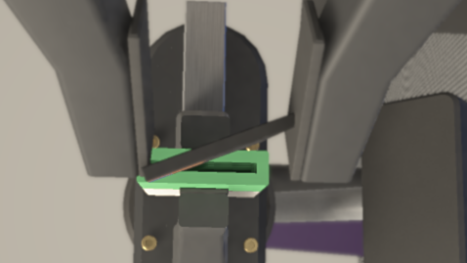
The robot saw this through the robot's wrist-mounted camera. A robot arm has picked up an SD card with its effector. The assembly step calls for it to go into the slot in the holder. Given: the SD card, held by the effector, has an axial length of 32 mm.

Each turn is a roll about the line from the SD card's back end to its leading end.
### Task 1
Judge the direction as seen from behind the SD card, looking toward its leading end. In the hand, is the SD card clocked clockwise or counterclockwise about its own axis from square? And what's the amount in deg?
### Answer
counterclockwise, 21°

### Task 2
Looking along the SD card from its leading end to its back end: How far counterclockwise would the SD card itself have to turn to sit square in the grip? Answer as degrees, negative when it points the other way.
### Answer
21
